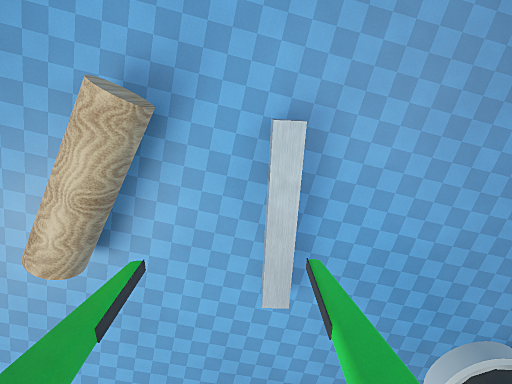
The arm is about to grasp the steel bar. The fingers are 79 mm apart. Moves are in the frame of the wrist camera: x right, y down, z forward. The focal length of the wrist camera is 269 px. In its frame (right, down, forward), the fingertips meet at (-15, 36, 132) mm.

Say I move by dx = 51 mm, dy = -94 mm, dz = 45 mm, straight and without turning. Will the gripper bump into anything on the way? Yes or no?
Yes

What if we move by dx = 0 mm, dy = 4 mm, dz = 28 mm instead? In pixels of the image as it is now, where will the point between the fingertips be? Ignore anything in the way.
(231, 258)

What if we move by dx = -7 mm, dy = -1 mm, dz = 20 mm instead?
(217, 252)

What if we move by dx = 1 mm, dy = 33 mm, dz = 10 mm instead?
(230, 320)
